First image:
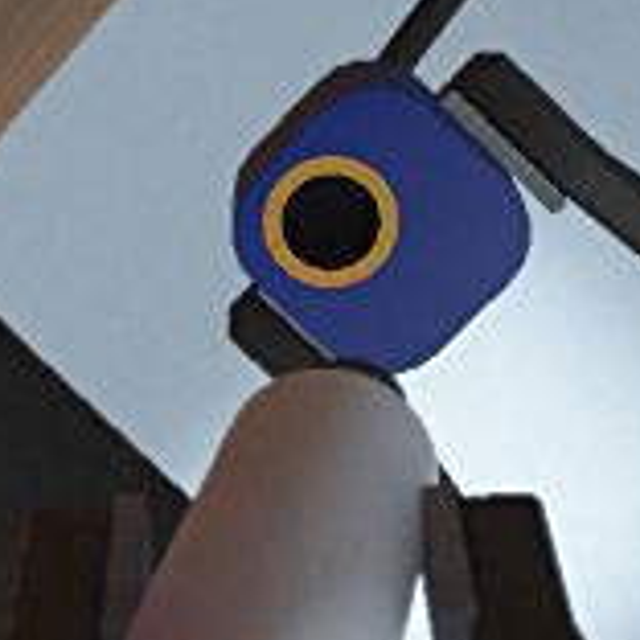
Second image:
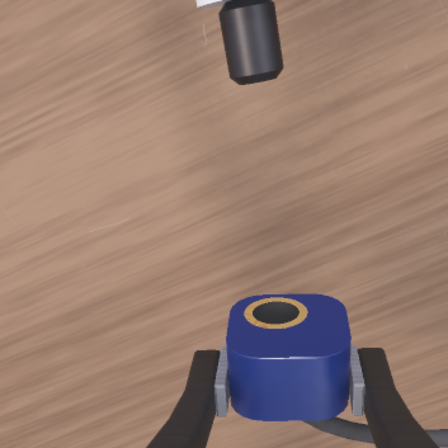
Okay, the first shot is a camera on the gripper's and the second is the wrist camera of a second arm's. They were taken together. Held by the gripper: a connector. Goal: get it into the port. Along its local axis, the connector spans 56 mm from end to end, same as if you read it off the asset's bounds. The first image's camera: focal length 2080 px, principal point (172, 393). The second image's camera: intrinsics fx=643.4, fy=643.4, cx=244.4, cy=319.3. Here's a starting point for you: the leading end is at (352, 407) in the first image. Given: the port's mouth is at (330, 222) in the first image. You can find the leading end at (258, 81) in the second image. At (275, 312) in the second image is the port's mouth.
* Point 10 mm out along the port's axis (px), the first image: (334, 247)
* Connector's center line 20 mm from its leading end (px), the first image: (318, 502)
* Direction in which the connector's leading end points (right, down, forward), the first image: [0.21, -0.35, 0.91]
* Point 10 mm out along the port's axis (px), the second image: (274, 272)
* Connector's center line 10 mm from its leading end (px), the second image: (248, 23)
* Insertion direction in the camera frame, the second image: [0.05, 0.87, 0.50]
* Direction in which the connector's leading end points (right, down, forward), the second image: [0.18, 0.90, 0.39]
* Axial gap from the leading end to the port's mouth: 50 mm
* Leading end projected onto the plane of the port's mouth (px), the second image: (266, 317)
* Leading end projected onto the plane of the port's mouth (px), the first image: (331, 249)
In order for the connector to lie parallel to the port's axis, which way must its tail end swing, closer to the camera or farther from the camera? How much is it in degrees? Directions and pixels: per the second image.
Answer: 6° closer
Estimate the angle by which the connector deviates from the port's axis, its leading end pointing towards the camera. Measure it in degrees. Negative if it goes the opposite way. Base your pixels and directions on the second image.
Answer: 6
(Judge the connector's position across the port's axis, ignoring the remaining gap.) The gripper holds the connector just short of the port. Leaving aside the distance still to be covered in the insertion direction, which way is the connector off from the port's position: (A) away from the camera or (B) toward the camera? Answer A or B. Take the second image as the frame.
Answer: B
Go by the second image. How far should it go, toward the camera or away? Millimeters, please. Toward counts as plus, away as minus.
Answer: -2 mm
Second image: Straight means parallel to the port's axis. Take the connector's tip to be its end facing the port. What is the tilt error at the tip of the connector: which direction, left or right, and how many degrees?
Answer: Right, 7°
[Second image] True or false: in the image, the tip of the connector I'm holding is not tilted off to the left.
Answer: True
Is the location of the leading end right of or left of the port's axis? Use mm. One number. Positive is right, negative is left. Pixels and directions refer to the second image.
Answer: -2
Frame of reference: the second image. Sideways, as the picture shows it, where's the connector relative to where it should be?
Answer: Too far left
